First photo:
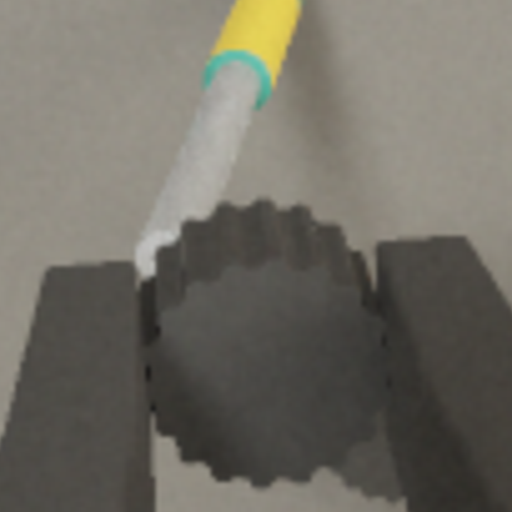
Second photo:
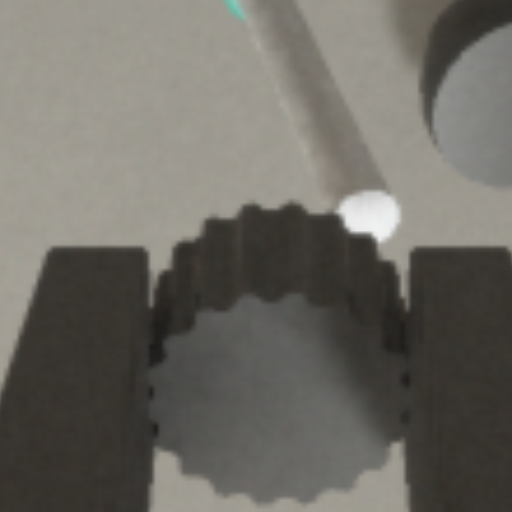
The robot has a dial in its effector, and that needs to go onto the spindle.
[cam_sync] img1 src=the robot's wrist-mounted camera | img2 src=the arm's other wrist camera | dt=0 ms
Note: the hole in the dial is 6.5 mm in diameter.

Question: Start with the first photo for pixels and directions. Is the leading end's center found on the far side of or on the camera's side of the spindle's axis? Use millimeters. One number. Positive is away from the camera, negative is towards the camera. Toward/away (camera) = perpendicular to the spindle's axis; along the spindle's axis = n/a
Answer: -4.5
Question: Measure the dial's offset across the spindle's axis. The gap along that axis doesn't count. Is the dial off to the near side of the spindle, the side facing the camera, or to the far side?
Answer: near
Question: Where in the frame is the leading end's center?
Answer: (256, 307)
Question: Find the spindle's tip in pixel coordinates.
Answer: (165, 259)
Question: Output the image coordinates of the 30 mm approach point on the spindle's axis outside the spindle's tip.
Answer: (104, 409)
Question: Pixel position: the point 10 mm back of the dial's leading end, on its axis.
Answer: (265, 357)
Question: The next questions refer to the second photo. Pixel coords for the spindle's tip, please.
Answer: (366, 218)
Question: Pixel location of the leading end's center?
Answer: (278, 307)
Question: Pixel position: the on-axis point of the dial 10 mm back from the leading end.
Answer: (278, 377)
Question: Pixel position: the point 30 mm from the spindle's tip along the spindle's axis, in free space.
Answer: (457, 415)
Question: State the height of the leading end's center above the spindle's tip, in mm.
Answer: 11.6
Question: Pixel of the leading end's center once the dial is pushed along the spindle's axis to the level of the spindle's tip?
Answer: (253, 237)
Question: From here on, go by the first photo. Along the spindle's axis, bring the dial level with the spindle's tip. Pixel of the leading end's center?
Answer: (271, 254)
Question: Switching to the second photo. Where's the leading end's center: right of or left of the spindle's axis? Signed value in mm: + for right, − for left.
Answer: -10.5
